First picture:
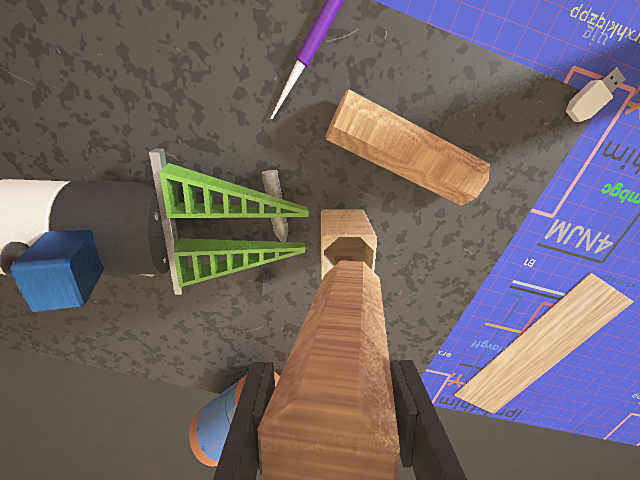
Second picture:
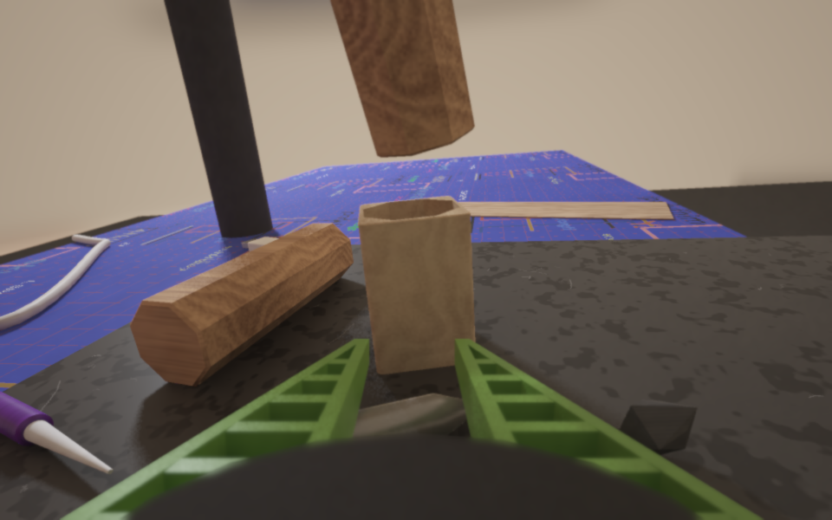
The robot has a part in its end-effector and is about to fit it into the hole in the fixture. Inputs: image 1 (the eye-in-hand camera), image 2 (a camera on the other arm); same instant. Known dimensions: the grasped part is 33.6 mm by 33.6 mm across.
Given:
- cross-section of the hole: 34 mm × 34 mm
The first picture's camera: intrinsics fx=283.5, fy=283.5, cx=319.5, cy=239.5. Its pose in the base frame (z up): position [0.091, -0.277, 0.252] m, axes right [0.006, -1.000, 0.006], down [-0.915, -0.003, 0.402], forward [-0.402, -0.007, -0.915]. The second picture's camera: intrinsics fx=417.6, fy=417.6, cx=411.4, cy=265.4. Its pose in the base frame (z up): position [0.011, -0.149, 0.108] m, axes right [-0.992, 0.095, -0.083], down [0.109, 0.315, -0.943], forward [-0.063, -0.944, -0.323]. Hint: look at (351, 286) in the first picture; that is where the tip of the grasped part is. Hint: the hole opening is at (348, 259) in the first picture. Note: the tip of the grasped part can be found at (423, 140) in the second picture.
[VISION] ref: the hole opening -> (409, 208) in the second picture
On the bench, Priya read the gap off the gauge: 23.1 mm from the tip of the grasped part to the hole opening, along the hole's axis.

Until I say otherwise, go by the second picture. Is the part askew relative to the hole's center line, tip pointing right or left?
Right
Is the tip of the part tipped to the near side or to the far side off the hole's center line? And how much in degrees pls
11 deg to the far side
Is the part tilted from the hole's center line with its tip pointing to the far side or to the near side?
Far side
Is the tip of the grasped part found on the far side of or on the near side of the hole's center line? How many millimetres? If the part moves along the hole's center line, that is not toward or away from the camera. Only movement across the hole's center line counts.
1 mm to the far side
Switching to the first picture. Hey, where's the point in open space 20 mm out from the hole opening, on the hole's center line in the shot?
(351, 274)
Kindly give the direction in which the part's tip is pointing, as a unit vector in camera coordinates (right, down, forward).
[0.16, -0.22, 0.96]
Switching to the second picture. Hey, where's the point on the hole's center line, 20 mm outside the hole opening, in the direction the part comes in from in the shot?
(404, 151)
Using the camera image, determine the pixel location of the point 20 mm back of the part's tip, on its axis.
(408, 79)
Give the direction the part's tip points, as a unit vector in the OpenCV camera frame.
[0.25, 0.84, 0.48]
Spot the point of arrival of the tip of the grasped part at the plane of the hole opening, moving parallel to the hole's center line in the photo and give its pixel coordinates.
(428, 206)
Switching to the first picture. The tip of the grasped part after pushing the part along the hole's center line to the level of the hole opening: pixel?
(347, 268)
